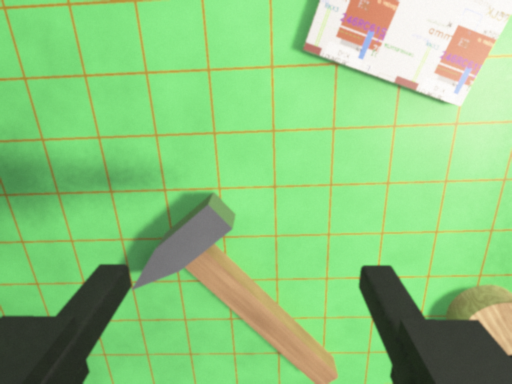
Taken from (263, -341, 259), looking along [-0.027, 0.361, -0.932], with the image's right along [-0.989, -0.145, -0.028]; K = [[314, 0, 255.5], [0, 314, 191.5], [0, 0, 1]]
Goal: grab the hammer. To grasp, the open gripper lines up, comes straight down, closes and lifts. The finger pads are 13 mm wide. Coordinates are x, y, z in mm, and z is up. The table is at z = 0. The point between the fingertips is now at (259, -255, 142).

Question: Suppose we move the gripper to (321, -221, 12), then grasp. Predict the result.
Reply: It slips out as the fingers close.

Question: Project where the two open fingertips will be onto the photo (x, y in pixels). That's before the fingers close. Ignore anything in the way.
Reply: (119, 206) and (236, 206)
